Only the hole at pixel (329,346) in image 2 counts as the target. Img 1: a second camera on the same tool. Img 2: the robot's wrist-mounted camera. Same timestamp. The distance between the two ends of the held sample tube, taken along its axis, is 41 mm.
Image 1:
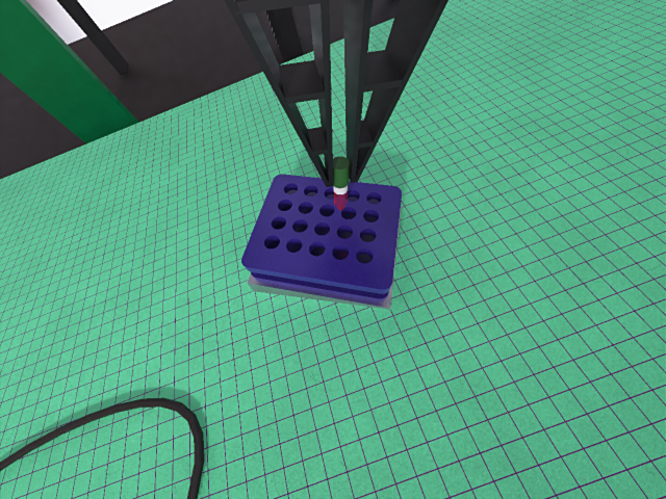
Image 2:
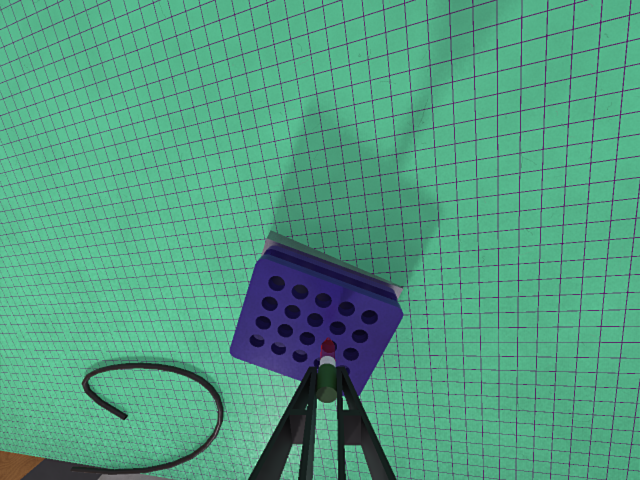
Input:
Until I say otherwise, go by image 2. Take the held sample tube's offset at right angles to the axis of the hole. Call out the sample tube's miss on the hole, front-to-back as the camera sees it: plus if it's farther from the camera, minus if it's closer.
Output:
-13.1 mm
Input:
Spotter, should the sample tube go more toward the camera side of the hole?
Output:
No
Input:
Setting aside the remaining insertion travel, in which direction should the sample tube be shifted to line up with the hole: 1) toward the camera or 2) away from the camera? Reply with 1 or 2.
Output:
2
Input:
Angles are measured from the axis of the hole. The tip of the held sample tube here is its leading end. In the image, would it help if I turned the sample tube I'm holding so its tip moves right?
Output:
Yes
